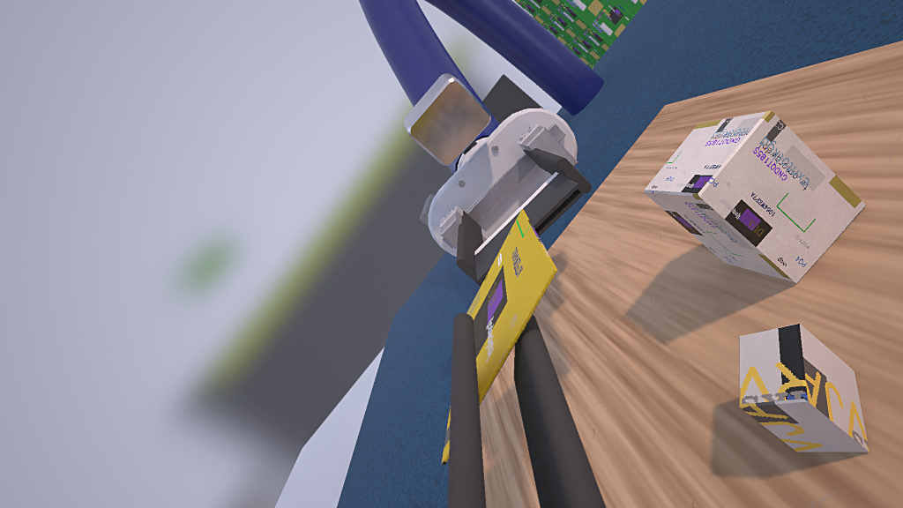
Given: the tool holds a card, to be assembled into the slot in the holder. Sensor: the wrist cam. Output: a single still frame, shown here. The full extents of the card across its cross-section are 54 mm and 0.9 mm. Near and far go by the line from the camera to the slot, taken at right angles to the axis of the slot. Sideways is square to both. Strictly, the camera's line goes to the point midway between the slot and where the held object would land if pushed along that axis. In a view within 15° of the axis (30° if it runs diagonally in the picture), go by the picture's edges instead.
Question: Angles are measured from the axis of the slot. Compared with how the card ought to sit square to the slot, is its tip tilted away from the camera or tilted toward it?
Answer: Away from the camera
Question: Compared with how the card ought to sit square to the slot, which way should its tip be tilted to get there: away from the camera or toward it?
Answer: Toward it
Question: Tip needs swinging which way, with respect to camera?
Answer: Toward the camera.
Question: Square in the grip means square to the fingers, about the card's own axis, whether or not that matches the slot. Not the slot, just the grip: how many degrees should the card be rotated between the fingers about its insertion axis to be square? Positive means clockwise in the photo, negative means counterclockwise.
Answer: -26°
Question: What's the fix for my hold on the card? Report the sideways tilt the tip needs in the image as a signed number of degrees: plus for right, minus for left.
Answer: -2°
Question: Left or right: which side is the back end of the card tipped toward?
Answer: Left
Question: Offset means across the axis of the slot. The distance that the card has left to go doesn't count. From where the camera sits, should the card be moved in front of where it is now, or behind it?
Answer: in front
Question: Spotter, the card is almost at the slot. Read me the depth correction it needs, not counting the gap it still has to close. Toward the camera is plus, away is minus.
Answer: +5.1 mm
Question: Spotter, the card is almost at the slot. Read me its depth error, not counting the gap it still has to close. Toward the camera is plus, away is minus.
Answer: -5.1 mm
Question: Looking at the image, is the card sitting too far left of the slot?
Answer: Yes
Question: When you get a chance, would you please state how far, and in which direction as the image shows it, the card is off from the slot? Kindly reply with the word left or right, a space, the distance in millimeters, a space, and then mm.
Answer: left 18.7 mm
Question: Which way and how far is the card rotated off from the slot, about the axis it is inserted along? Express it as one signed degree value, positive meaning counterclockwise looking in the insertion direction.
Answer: +18°
